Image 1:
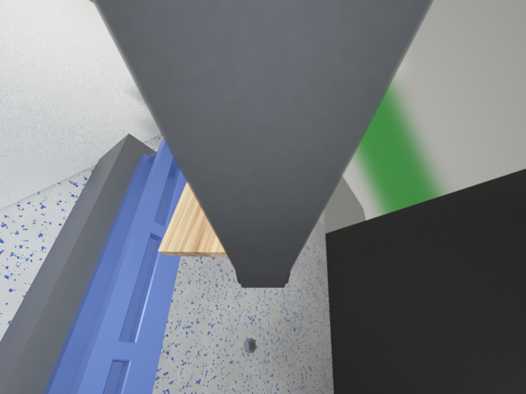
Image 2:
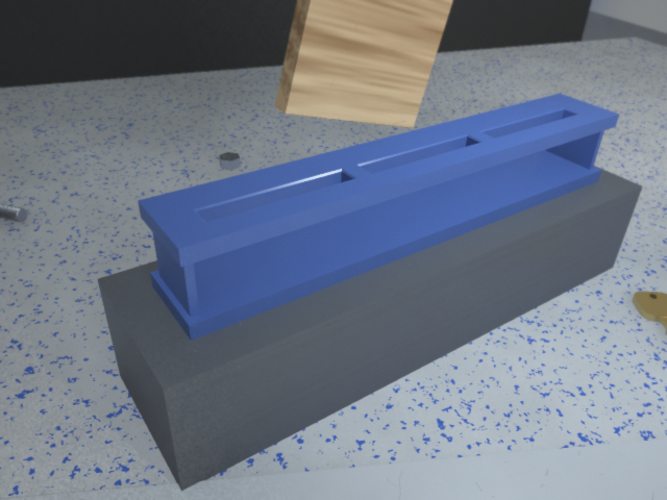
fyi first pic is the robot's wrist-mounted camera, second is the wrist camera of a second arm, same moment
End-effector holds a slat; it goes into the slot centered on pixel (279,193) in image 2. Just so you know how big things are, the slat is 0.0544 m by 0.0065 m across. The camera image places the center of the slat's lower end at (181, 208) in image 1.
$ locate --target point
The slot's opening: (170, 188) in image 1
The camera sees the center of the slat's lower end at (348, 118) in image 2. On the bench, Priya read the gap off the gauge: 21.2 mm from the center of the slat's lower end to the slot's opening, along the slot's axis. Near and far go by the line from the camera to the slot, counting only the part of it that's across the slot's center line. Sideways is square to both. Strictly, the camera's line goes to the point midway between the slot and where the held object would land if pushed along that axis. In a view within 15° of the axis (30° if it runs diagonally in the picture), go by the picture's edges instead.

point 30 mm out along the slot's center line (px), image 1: (200, 170)
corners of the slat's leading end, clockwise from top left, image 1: (193, 166), (201, 172), (167, 255), (157, 251)
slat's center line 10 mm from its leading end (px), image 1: (191, 206)
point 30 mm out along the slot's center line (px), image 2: (277, 104)
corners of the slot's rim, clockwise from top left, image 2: (195, 209), (341, 169), (354, 178), (206, 220)
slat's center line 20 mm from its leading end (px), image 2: (365, 56)
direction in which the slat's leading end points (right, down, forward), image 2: [-0.25, 0.89, 0.39]
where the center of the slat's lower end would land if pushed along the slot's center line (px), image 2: (345, 176)
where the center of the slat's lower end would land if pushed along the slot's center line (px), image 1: (159, 219)

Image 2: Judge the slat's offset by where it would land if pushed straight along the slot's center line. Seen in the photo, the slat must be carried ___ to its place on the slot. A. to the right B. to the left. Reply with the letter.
B

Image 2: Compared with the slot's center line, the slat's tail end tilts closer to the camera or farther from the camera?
farther

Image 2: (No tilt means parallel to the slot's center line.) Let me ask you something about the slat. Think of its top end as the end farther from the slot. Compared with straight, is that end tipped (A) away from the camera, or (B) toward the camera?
A

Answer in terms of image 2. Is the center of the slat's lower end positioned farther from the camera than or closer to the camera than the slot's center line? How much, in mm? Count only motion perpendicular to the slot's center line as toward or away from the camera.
13 mm farther

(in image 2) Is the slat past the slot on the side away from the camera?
Yes

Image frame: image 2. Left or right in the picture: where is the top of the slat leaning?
Right
